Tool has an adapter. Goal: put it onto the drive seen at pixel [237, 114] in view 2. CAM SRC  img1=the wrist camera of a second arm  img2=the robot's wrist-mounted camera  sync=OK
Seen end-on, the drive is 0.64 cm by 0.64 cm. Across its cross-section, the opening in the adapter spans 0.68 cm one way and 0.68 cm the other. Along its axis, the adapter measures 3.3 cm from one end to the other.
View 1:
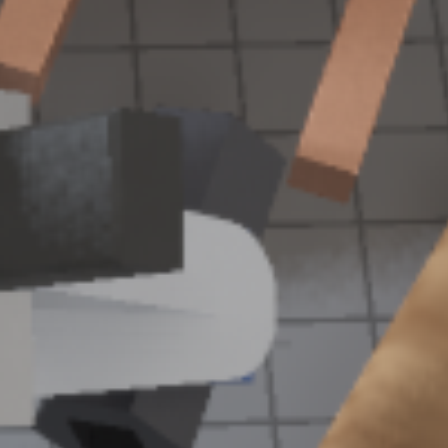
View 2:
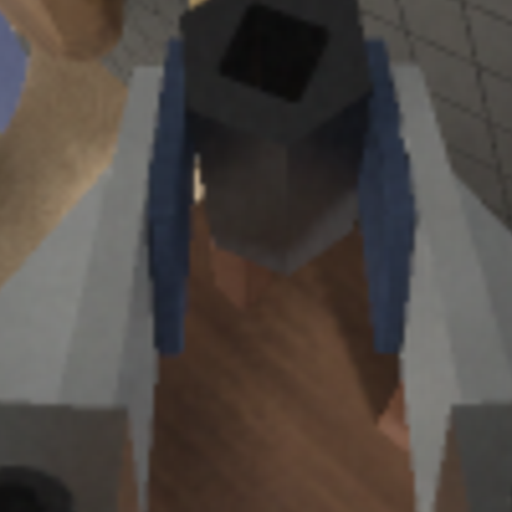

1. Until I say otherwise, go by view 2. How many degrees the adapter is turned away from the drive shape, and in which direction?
20° counterclockwise
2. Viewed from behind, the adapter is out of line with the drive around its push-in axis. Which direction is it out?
Counterclockwise
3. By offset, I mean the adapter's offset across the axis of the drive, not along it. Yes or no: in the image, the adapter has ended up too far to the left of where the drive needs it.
No
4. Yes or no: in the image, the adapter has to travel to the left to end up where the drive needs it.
Yes
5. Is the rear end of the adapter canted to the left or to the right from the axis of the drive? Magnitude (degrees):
Left, 1°
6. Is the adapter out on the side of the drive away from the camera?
No
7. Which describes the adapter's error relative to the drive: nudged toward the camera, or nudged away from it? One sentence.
It's nudged toward the camera.
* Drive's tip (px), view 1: (321, 179)
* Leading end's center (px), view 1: (210, 149)
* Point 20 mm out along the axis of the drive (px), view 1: (263, 352)
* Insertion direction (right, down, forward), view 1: [0.34, -0.85, 0.40]
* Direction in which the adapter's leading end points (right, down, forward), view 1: [0.33, -0.84, 0.42]
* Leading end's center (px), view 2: (278, 202)
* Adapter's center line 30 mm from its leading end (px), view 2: (274, 67)
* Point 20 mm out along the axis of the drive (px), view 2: (234, 21)
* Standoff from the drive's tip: 3.7 mm
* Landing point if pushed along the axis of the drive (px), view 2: (277, 215)
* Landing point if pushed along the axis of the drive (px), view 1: (221, 118)
